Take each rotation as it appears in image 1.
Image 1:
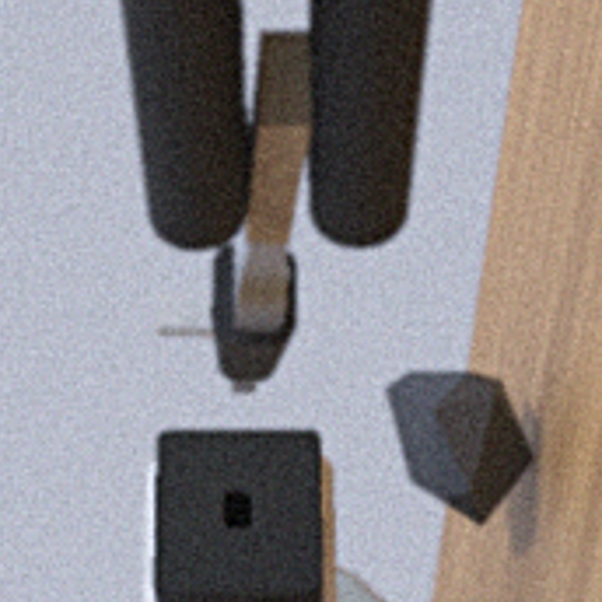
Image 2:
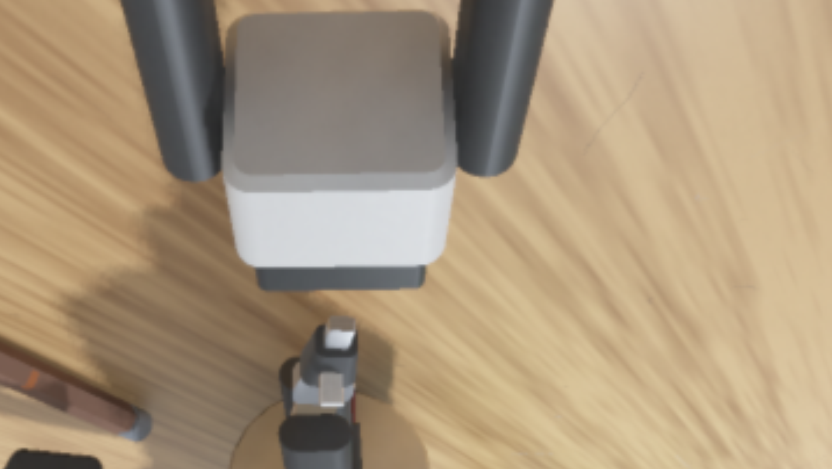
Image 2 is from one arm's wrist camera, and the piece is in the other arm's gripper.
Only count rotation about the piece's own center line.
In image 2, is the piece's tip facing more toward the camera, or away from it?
Toward
